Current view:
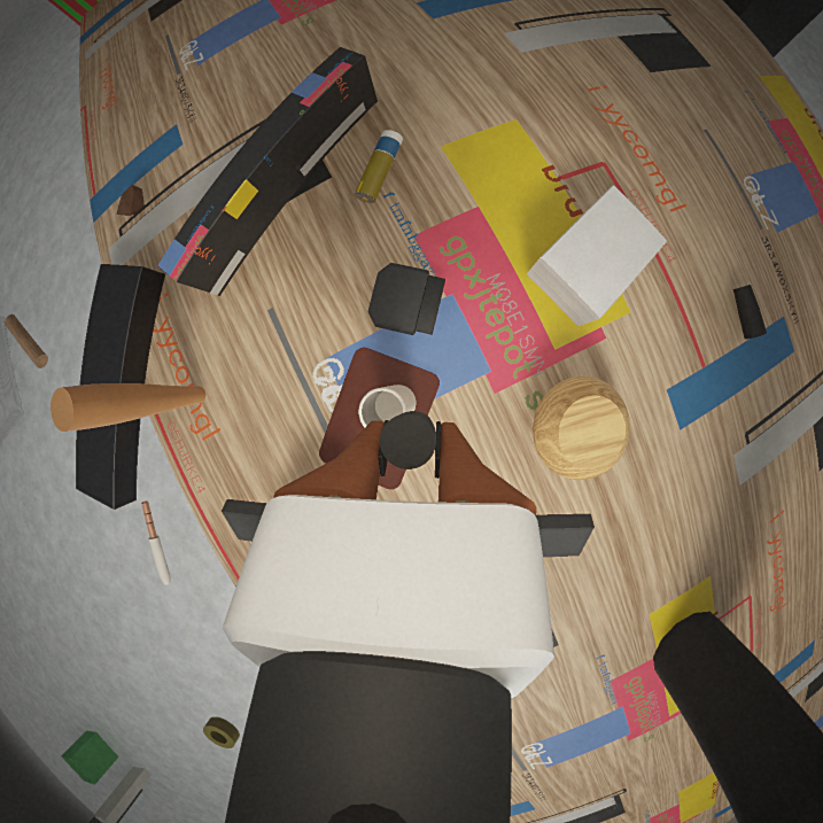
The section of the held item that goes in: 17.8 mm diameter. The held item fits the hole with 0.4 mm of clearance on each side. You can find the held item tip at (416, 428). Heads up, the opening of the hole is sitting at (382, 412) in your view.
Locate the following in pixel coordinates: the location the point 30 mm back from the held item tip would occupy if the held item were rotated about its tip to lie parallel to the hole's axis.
(410, 440)
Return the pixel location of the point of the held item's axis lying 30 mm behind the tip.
(409, 439)
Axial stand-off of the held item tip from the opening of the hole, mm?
Can't tell exactly when looking along the axis: about 0 to 15 mm. A side view would settle it.
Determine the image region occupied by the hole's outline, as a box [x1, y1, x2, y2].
[361, 391, 403, 432]
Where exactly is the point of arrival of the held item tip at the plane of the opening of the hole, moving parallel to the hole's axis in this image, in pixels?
(417, 426)
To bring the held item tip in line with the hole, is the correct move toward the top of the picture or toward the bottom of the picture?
Up
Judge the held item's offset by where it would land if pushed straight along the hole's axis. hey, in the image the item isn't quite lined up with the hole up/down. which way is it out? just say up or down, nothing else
down
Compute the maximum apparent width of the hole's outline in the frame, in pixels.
42 px
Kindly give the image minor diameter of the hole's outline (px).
41 px
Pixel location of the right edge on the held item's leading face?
(433, 428)
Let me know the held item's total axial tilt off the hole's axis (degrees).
1°
